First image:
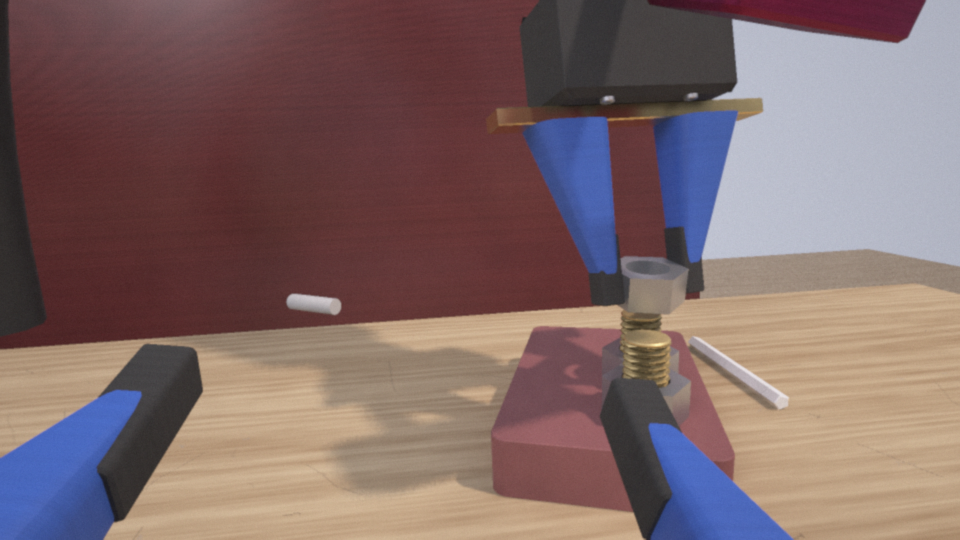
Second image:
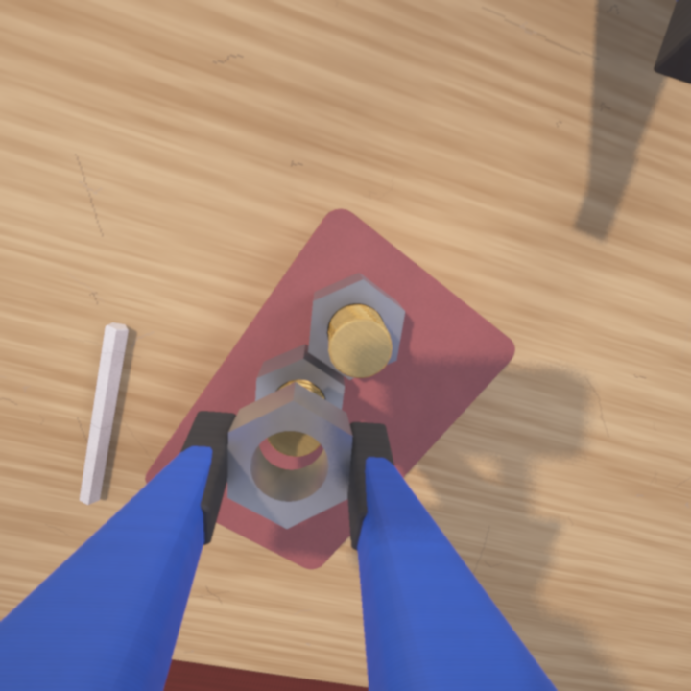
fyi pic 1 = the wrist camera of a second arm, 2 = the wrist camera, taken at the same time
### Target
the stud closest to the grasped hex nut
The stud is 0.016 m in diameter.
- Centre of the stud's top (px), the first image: [641, 312]
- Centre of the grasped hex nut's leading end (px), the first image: [644, 300]
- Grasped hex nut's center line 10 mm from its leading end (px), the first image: [646, 276]
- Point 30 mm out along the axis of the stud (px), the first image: [643, 237]
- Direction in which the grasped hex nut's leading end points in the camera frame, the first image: [0.03, 0.94, 0.34]
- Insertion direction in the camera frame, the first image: [0.04, 0.98, 0.21]
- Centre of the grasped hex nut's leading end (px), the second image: [292, 439]
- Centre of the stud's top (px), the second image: [295, 432]
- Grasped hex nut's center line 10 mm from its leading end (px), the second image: [290, 458]
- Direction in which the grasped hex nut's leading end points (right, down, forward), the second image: [-0.09, -0.20, 0.98]
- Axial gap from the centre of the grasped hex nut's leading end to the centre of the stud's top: 0.0054 m
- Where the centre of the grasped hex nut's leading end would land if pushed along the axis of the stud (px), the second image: [294, 427]
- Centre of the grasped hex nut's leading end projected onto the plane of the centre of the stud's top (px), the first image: [644, 313]
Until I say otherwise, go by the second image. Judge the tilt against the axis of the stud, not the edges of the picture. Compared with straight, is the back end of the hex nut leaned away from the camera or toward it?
Toward the camera
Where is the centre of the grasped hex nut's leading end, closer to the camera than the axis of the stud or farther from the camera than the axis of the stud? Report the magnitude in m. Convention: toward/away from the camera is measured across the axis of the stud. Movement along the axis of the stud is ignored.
0.0014 m closer
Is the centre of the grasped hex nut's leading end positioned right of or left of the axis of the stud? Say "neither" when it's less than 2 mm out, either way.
neither
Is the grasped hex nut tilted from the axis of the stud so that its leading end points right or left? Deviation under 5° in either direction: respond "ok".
ok
